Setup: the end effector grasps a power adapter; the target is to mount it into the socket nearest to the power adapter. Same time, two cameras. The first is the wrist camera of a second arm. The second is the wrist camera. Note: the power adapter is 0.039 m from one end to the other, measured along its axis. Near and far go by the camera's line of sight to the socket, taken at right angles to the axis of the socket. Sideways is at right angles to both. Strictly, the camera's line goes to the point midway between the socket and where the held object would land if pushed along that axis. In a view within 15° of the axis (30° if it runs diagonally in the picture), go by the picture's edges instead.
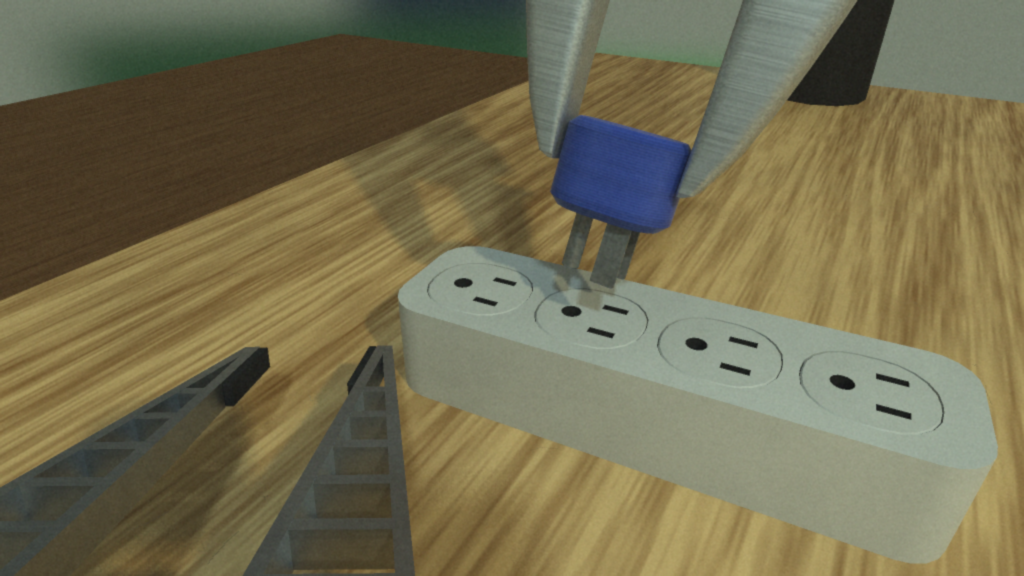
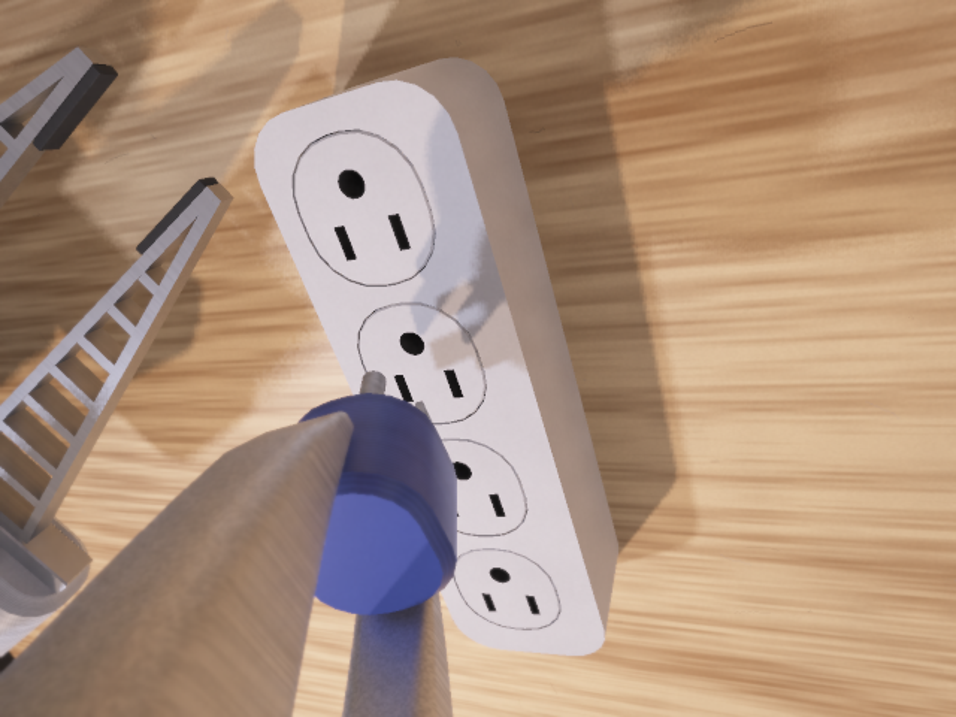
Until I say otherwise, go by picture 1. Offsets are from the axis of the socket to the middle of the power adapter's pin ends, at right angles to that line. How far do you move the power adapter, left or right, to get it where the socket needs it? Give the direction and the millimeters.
1.3 mm right
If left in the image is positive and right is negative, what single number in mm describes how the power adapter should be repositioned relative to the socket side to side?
-1.3 mm
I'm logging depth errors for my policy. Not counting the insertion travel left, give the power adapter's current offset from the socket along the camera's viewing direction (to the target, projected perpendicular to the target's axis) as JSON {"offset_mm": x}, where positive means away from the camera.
{"offset_mm": -1.3}
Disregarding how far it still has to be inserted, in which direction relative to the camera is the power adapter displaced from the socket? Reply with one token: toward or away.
toward
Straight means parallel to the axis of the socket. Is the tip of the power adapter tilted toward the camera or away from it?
toward
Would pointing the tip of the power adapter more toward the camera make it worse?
Yes
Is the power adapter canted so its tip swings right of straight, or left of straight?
Left
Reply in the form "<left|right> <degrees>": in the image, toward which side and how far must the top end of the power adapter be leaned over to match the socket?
left 12.0
